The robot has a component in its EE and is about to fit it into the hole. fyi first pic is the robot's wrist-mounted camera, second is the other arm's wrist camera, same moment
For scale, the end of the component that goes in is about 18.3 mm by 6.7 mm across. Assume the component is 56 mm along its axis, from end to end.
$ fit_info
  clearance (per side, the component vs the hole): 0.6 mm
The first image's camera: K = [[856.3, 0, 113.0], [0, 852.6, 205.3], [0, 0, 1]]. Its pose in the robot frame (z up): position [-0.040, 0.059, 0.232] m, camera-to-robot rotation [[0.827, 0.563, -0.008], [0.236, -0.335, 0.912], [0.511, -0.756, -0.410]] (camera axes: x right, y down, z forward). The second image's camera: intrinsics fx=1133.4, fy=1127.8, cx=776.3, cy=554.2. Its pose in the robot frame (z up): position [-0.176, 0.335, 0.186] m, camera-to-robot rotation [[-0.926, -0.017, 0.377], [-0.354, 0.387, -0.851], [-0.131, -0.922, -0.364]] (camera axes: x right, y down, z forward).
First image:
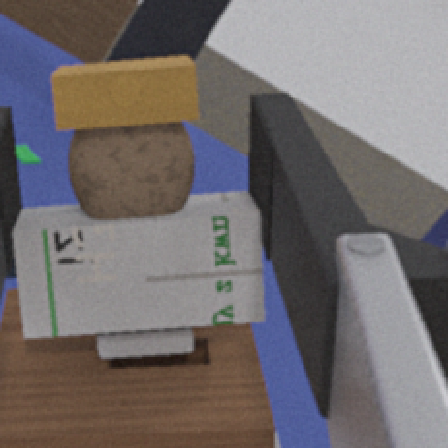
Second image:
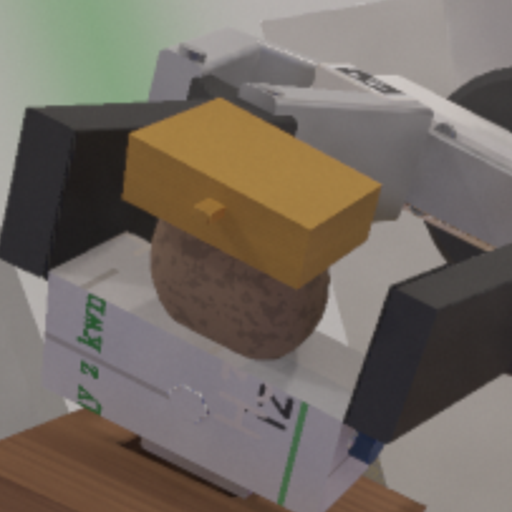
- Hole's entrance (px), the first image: [158, 352]
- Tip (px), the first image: [146, 348]
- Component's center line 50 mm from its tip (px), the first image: [126, 96]
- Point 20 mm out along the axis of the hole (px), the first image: [155, 268]
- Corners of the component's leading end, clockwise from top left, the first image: [102, 345], [189, 339], [191, 352], [101, 358]
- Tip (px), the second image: [206, 463]
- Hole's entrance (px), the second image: [190, 463]
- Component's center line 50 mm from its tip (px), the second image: [256, 197]
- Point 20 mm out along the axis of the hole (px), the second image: [221, 355]
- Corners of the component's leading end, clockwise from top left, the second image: [143, 448], [168, 429], [266, 478], [244, 498]
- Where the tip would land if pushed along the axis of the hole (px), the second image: [204, 469]
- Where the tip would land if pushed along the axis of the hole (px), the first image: [146, 353]
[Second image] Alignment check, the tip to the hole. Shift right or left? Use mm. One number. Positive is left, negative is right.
2.2
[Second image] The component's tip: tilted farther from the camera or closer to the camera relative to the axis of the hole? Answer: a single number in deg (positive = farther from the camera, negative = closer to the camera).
13.7
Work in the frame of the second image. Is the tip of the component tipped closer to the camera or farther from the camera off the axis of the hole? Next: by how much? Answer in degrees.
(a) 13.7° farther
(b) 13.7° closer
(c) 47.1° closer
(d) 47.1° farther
a
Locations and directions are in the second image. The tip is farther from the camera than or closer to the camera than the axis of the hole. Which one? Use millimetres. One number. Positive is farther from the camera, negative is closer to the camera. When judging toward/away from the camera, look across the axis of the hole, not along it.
-1.0
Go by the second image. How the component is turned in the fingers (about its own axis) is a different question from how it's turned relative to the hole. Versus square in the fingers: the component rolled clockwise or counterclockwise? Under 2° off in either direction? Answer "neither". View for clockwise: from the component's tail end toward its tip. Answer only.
neither
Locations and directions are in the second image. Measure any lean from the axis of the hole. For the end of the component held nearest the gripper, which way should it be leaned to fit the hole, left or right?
right
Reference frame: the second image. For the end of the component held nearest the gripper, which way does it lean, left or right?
left
